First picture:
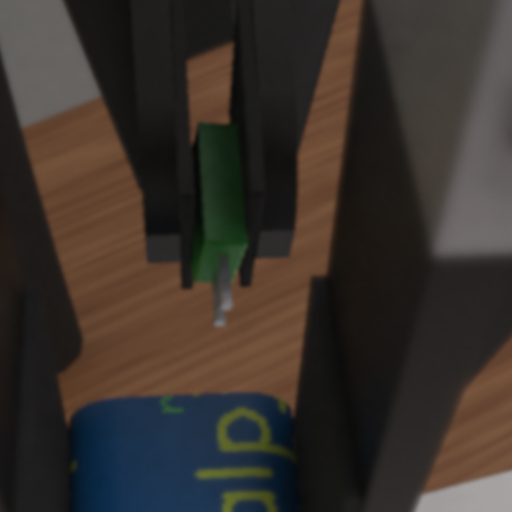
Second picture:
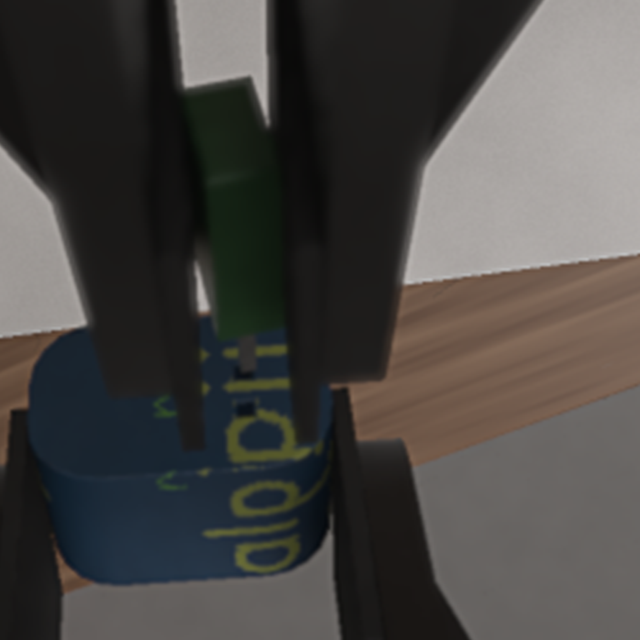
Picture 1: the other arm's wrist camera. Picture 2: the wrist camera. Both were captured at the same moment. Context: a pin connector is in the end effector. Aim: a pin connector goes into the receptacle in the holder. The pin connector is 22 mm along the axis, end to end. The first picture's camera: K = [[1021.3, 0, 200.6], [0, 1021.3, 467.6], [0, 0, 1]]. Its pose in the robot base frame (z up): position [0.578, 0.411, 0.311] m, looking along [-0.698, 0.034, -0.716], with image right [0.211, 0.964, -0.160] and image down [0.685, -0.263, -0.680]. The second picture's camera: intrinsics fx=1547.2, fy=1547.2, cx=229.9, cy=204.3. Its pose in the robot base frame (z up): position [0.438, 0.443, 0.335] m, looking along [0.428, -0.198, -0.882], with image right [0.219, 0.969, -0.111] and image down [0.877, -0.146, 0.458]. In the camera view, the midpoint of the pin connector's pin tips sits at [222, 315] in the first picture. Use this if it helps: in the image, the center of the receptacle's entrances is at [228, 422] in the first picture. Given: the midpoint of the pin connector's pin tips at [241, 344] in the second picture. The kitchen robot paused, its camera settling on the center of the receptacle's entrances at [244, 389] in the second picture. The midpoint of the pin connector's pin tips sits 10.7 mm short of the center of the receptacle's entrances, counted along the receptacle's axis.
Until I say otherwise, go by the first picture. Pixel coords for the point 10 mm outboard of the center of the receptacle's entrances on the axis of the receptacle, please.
[222, 340]

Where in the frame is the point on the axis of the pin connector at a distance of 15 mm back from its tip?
[215, 197]

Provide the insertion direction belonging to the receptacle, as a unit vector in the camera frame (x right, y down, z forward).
[0.05, 0.92, -0.40]

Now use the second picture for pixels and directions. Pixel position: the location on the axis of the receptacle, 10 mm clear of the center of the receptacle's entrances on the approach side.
[239, 307]

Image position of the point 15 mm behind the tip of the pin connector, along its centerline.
[233, 204]

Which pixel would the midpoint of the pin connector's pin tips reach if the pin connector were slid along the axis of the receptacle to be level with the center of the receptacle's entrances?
[246, 431]

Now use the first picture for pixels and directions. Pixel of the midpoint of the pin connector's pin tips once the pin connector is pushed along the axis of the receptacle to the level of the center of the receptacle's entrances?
[229, 406]

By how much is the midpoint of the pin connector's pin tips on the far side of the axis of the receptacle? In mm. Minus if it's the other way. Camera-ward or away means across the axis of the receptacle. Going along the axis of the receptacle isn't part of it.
-4

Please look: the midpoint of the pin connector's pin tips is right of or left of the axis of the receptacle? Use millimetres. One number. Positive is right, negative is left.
0

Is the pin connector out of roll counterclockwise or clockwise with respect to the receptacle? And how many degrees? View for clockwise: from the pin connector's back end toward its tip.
10° counterclockwise

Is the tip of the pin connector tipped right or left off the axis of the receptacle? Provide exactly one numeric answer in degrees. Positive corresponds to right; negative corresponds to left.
0

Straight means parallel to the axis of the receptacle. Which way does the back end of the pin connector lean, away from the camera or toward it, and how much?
Toward the camera, 2 degrees.

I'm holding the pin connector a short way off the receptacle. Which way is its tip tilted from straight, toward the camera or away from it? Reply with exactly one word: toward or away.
away
